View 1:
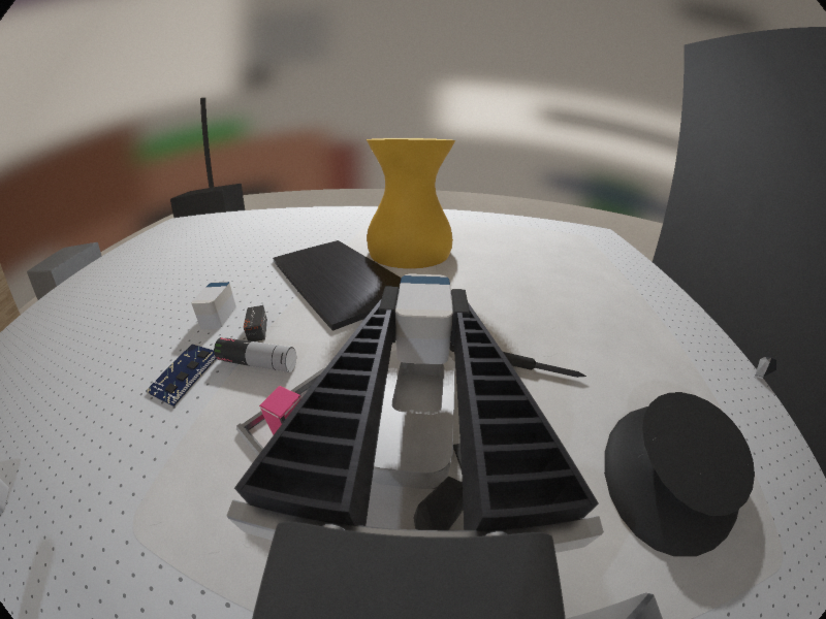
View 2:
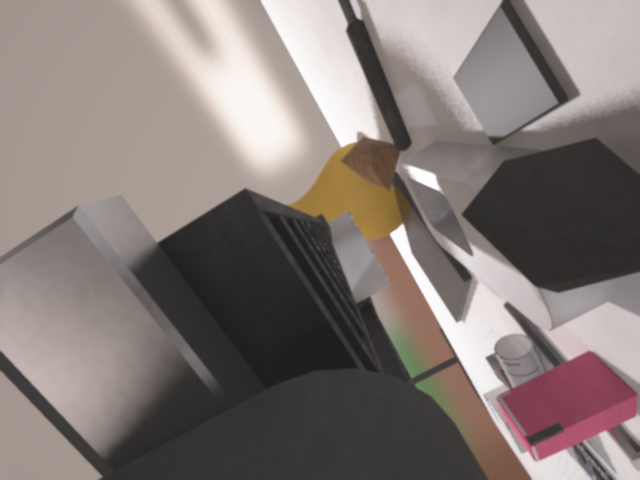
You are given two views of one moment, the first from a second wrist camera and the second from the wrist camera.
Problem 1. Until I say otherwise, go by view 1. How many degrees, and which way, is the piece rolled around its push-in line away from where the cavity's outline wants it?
4° counterclockwise.
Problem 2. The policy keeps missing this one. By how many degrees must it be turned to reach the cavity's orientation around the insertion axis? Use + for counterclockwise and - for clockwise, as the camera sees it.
-4°
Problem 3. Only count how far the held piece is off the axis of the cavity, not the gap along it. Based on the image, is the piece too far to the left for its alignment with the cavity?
No
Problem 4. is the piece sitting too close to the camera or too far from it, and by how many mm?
too far from the camera, 6.4 mm
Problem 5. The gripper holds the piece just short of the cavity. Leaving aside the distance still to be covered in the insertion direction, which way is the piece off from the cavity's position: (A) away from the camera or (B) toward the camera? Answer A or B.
A
